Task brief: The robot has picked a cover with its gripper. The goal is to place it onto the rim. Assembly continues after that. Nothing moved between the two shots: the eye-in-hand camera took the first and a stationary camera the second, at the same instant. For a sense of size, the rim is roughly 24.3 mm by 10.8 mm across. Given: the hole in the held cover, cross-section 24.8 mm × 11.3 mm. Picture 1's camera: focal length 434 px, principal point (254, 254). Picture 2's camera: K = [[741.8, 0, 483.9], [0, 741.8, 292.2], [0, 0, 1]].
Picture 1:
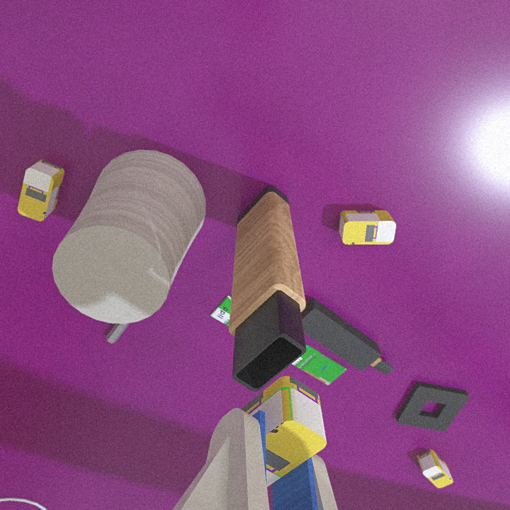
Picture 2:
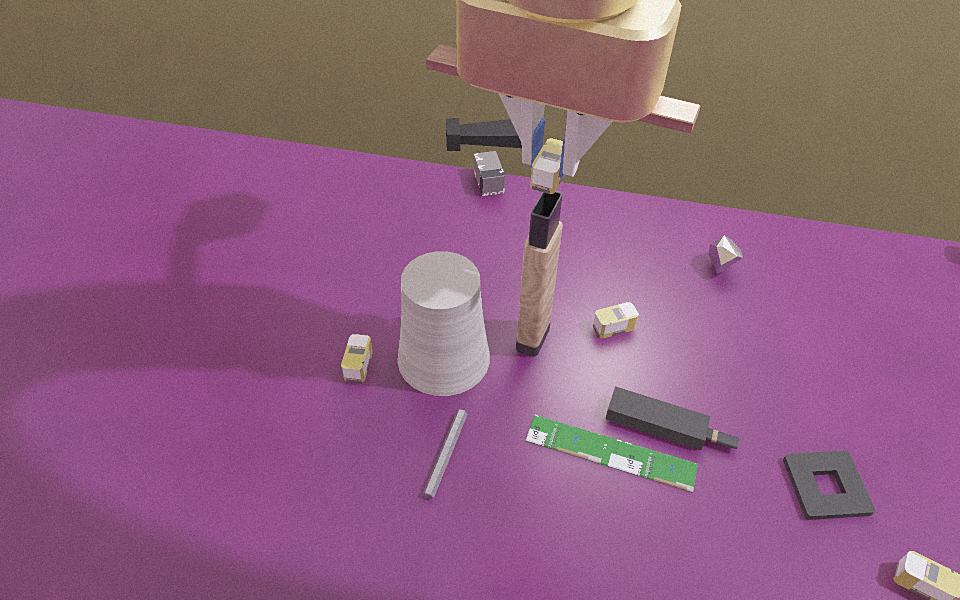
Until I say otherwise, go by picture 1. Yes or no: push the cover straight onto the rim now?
Yes. It's lined up and straight, so push it straight on.
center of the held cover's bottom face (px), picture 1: (270, 411)
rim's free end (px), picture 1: (268, 363)
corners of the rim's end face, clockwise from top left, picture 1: (229, 377), (282, 331), (308, 350), (255, 393)
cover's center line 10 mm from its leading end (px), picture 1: (271, 443)
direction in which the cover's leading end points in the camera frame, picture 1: [0.00, -0.49, 0.87]
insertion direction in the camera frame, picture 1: [0.00, -0.49, 0.87]
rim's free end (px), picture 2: (546, 203)
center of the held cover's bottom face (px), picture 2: (549, 176)
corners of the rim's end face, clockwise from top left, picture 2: (545, 187), (563, 192), (548, 219), (529, 214)
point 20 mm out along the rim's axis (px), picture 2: (549, 174)
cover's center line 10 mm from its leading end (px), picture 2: (551, 161)
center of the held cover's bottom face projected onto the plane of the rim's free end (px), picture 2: (546, 203)
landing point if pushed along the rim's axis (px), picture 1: (268, 363)
